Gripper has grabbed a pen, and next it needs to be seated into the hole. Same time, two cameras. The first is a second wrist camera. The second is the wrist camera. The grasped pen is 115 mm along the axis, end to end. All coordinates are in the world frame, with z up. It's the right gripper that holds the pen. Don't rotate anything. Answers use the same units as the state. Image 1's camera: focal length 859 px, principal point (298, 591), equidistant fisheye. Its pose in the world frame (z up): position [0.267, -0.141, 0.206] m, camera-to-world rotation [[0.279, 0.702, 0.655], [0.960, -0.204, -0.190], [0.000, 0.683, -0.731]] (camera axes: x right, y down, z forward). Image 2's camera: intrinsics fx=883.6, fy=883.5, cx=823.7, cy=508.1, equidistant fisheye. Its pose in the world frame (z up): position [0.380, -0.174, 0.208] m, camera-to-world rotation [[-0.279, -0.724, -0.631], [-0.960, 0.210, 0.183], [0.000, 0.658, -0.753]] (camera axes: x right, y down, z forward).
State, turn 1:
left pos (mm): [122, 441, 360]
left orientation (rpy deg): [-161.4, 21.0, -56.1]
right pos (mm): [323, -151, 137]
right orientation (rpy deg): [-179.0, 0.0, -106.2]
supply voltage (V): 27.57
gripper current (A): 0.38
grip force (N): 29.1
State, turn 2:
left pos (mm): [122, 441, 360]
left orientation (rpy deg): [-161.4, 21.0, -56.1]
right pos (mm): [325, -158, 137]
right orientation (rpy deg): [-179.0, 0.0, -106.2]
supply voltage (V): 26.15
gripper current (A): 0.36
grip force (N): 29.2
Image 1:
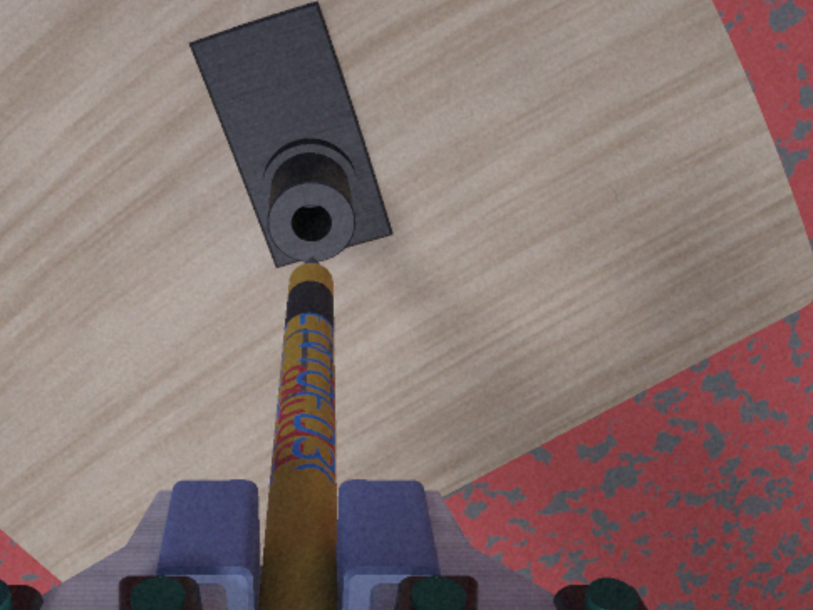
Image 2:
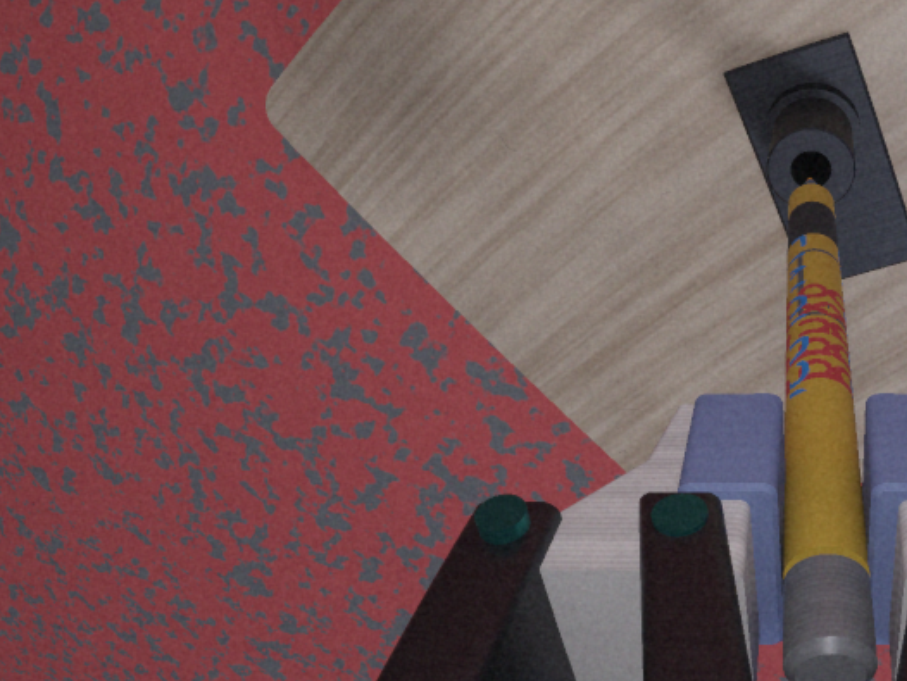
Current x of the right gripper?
325 mm

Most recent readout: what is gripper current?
0.36 A

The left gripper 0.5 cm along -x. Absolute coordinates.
[117, 441, 360]

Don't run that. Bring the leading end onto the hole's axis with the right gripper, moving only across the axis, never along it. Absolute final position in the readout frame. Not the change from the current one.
[322, -157, 137]
